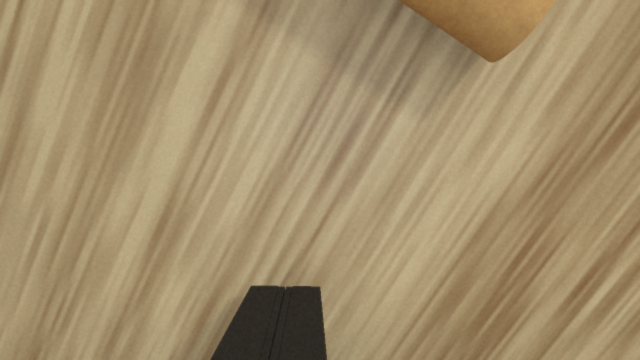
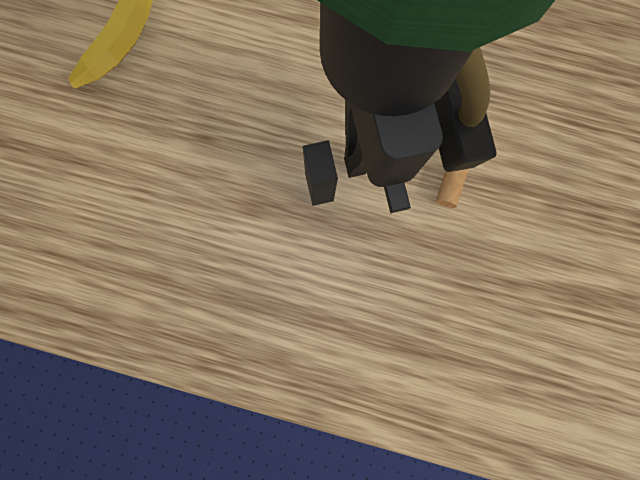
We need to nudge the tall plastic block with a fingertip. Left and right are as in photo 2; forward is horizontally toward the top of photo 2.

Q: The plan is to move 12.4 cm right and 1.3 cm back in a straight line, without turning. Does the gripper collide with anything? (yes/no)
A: yes
